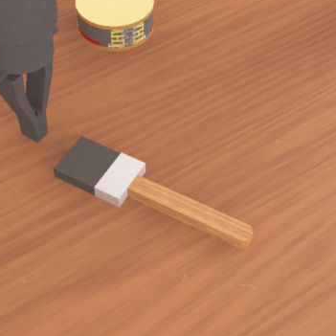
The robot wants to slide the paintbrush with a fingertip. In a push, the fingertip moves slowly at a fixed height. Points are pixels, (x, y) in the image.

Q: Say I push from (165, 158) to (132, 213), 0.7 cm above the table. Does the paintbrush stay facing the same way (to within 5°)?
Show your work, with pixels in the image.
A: In the image, it goes mostly down.
The center of mass is at (135, 186).
The push's line passes right of the center of mass.
Pushing down, right of the center of mass, turns it clockwise.
Answer: No.
